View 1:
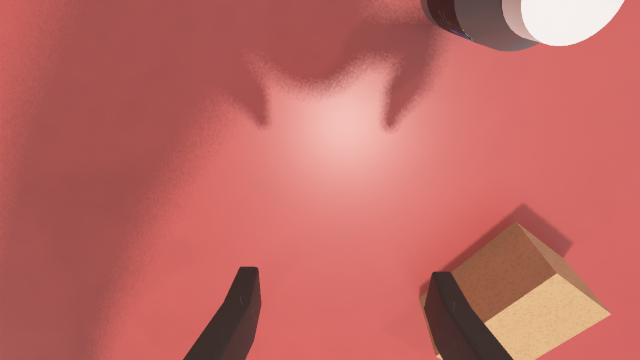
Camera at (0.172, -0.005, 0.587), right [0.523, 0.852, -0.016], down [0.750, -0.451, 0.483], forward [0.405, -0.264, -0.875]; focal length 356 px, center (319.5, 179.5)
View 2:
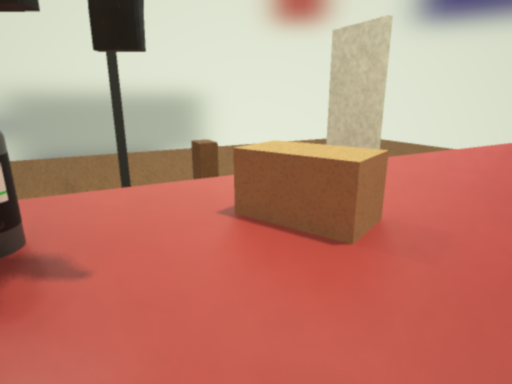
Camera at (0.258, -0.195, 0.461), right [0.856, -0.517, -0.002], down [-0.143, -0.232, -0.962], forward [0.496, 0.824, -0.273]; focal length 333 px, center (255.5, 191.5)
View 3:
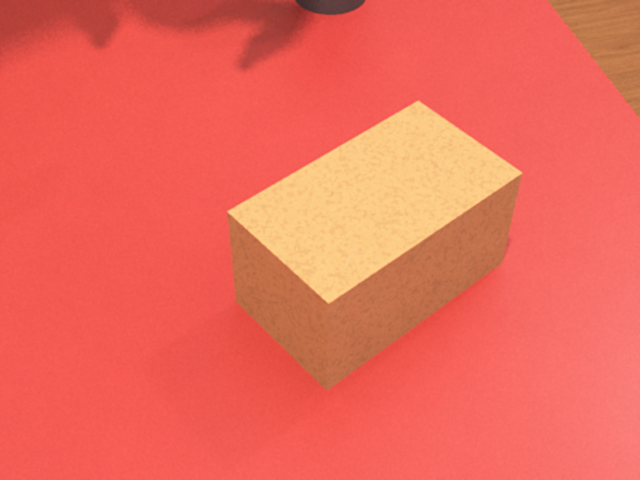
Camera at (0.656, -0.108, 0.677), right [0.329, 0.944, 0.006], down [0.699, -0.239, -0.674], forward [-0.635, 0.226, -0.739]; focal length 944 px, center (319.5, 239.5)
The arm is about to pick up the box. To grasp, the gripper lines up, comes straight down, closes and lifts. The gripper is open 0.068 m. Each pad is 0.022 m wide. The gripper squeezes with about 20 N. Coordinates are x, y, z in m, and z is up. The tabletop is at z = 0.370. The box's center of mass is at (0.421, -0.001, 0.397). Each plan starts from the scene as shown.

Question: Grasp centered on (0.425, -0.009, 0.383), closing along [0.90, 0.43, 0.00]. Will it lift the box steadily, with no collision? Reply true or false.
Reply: true

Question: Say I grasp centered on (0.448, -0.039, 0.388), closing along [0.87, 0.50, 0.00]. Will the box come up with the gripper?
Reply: No

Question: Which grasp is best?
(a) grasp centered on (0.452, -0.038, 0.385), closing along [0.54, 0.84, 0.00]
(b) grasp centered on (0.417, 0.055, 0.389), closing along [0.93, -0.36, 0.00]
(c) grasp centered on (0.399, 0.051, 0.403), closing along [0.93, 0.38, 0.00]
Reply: (c)

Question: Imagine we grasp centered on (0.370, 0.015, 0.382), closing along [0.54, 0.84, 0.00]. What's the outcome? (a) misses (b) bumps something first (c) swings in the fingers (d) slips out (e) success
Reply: b

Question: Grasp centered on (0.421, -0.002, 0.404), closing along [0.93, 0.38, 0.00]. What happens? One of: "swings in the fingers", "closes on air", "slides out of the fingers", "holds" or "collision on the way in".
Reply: holds

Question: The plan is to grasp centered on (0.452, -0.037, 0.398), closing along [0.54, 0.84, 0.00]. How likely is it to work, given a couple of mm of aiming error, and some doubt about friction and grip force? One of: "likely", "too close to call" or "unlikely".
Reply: unlikely

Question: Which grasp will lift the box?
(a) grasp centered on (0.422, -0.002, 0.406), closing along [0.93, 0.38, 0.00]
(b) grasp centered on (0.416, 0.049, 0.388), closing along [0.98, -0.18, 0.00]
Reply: (a)
